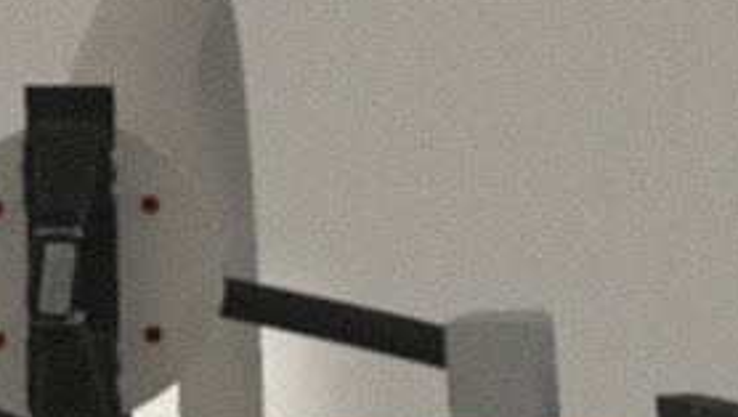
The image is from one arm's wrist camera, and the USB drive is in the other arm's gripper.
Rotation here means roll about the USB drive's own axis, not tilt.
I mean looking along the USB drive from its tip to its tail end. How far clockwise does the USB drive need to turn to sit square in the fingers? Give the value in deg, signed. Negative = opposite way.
-7
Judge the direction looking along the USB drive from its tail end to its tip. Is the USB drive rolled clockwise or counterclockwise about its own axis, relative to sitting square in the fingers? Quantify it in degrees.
Counterclockwise, 7 degrees
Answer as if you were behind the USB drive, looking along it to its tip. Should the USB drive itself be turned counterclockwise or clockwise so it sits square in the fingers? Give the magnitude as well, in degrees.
Clockwise, 7 degrees
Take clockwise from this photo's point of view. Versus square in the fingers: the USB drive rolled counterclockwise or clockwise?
Clockwise
